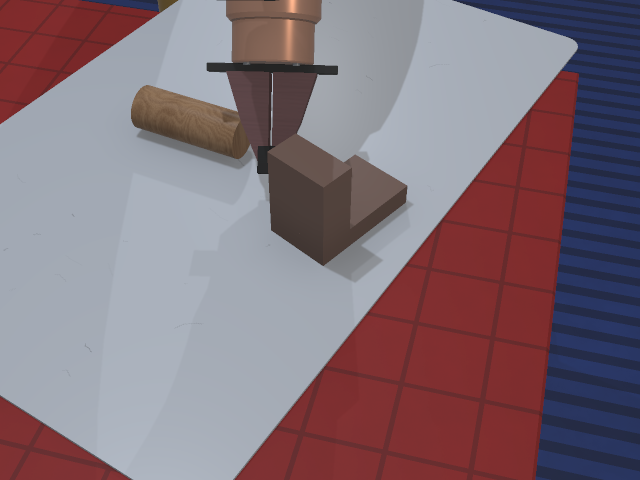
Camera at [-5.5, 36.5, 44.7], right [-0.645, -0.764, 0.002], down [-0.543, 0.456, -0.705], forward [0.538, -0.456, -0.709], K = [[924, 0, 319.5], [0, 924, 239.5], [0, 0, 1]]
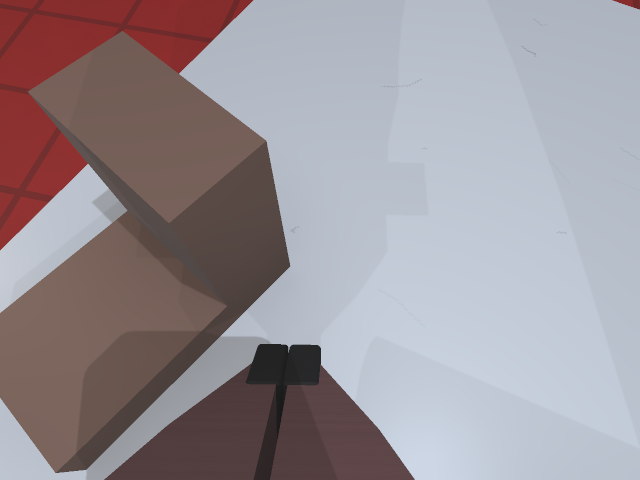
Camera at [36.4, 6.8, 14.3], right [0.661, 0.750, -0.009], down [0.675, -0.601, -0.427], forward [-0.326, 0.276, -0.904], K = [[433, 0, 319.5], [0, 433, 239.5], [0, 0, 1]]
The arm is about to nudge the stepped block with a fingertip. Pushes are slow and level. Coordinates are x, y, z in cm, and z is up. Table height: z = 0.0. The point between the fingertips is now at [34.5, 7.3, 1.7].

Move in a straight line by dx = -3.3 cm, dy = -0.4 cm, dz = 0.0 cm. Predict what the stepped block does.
It slides along with almost no turn.

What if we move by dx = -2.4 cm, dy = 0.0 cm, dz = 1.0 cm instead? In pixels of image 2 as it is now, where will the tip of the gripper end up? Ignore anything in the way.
[230, 302]
